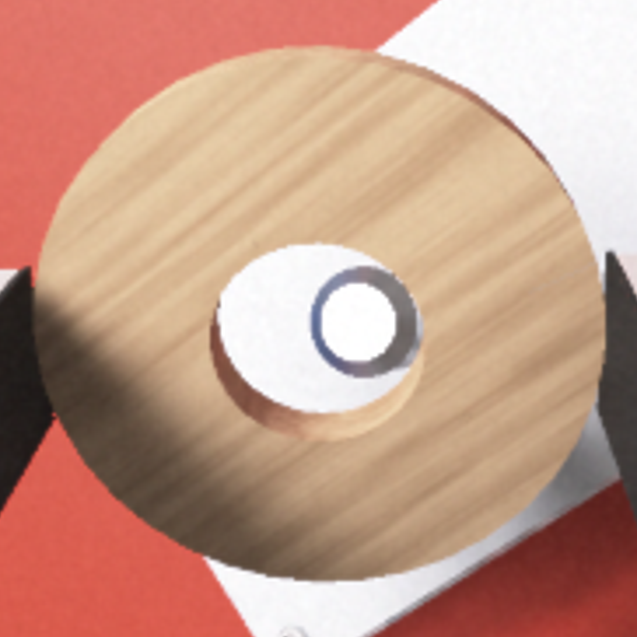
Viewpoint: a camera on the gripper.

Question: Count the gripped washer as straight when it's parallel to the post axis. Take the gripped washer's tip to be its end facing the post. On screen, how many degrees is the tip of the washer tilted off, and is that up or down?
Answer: 23°, up

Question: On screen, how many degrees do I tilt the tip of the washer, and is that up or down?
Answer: 23°, down

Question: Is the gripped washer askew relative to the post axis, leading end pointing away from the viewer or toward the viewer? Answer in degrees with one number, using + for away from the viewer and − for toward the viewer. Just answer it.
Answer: 12

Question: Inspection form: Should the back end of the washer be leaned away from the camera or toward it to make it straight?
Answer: The back end should be leaned 12° away from the camera.

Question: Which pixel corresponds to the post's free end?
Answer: [357, 322]

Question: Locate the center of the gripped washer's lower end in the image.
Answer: [321, 321]

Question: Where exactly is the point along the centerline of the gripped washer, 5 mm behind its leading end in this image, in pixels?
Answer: [318, 342]

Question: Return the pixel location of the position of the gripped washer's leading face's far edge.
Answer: [63, 366]

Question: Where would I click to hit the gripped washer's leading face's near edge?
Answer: [593, 273]

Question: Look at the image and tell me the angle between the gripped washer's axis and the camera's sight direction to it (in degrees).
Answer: 23°

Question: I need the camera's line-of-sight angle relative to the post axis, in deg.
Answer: 16°

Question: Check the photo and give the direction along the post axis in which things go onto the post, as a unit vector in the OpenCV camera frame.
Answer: [0.28, -0.03, 0.96]

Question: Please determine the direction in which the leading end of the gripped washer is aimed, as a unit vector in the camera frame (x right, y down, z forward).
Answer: [0.03, -0.40, 0.92]

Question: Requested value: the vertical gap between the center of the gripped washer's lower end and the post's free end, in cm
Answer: 1.21 cm

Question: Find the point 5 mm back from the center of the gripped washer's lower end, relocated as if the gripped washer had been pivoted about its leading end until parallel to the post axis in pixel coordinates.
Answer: [304, 322]

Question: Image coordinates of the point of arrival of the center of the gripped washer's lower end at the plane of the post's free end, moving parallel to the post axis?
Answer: [357, 317]
